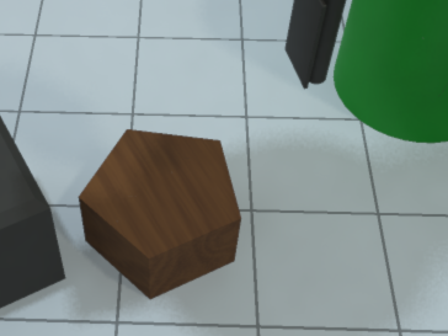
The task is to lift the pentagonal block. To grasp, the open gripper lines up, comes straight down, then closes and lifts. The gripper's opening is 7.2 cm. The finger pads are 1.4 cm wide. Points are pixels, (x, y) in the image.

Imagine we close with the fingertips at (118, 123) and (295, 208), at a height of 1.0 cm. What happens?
It slips out as the fingers close.
